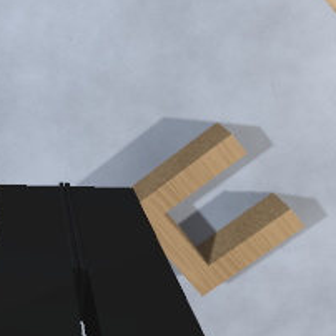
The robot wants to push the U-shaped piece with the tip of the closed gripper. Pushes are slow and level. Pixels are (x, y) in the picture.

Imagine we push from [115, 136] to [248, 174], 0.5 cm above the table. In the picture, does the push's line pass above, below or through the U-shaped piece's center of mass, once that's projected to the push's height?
Above it

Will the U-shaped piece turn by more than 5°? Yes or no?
Yes
